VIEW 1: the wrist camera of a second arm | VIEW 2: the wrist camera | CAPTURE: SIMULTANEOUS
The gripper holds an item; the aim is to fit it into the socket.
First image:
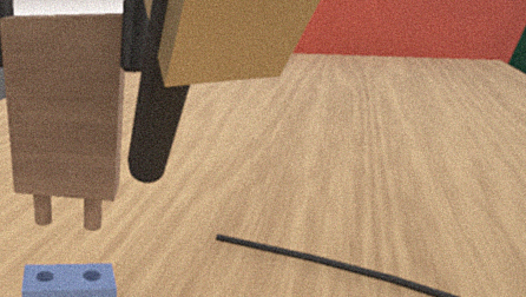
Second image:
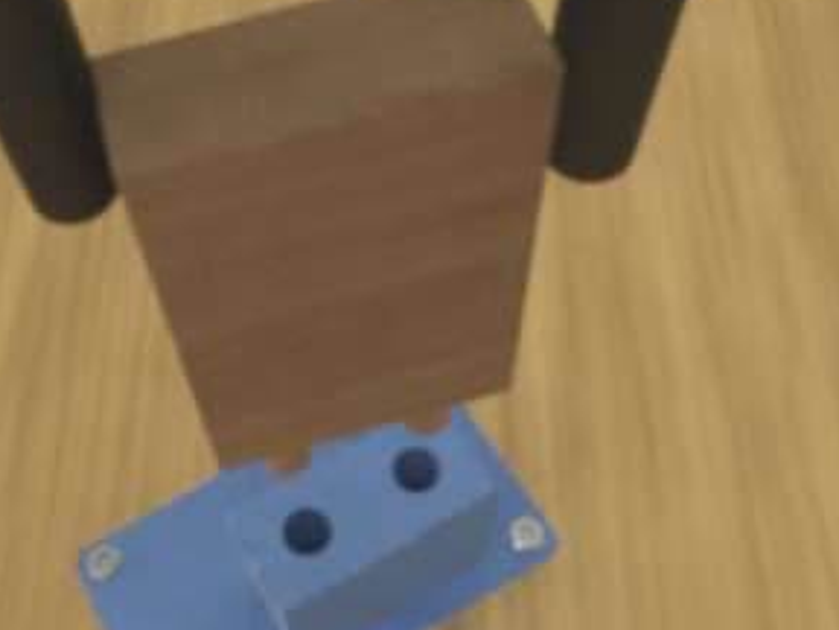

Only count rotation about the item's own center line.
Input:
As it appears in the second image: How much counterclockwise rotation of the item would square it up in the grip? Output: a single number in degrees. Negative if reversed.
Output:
-12
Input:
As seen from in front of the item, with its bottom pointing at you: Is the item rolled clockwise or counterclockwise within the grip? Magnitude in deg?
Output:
clockwise, 12°
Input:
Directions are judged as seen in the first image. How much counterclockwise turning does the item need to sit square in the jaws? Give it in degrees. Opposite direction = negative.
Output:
-12
